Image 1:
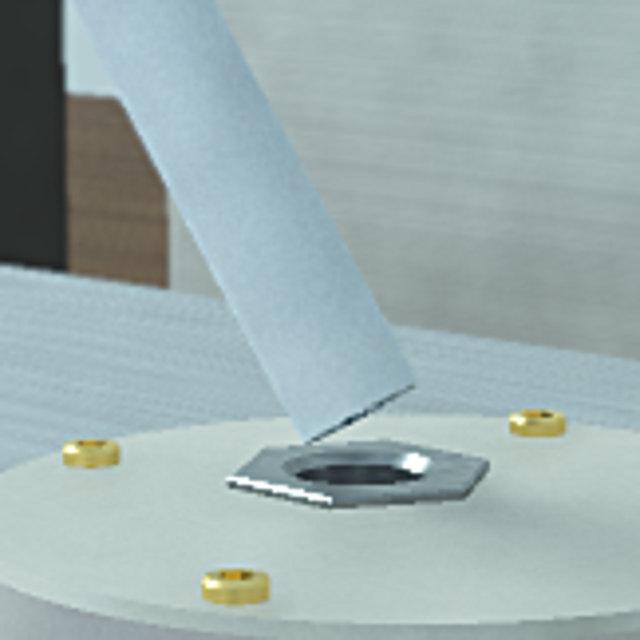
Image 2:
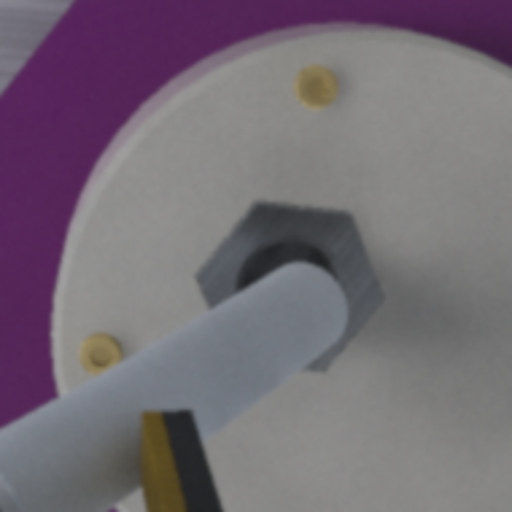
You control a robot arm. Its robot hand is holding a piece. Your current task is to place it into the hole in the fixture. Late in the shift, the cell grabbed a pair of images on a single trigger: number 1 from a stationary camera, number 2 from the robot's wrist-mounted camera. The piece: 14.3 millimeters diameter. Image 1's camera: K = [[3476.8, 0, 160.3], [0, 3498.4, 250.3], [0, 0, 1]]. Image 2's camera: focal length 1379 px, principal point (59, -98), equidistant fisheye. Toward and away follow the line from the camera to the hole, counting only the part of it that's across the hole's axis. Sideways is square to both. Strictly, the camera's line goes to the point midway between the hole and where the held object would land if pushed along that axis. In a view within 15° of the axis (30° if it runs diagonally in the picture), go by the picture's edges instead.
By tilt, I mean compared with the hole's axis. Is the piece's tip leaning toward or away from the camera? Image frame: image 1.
It's leaning toward the camera.

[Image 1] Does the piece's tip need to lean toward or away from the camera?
It needs to lean away from the camera.

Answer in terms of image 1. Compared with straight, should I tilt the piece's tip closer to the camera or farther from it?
Farther from the camera.

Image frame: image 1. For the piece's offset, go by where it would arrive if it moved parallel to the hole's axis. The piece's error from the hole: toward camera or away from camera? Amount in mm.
Toward camera, 1.9 mm.

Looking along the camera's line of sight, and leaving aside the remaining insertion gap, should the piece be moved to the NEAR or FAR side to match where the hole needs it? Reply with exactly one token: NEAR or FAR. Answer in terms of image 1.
FAR

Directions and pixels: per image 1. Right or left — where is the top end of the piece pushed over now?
It is pushed over to the left.
